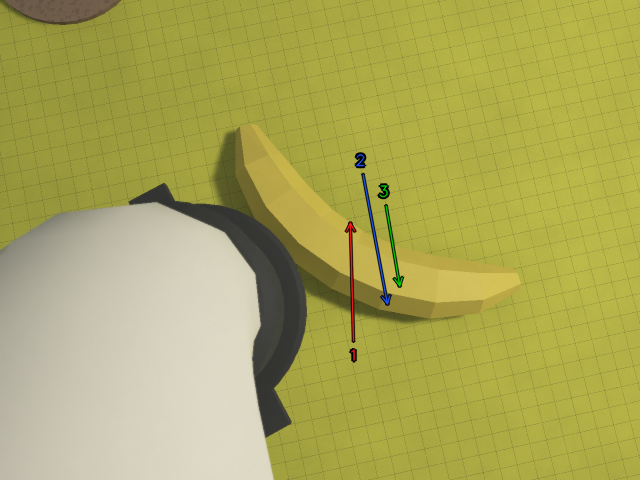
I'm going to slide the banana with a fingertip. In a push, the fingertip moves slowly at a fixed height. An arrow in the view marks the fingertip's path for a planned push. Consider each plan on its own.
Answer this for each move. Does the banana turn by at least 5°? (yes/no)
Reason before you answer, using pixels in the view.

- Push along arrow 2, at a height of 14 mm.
Center of mass: (355, 245)
Path: (363, 174) to (387, 303)
Looking along the push, its line passes 11 mm left of the center of mass.
Pushing on the left turns it clockwise.
Answer: yes

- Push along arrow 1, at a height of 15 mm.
Center of mass: (355, 245)
Path: (353, 341) to (350, 223)
Looking along the push, its line passes 2 mm left of the center of mass.
That leaves almost no lever to turn it.
Answer: no
